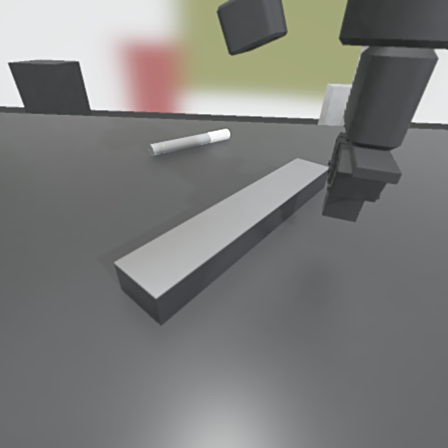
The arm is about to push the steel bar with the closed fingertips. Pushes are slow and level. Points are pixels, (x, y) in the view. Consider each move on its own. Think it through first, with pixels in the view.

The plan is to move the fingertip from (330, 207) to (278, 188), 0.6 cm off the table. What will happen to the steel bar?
Center of mass: (253, 212)
Looking along the push, its line passes 6.9 cm right of the center of mass.
Pushing on the right turns it counterclockwise.
Answer: It slides, and turns counterclockwise by about 20° (seen from above).

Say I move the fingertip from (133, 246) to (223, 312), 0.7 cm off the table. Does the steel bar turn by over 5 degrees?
Center of mass: (253, 212)
Looking along the push, its line passes 9.4 cm right of the center of mass.
Pushing on the right turns it counterclockwise.
Answer: Yes
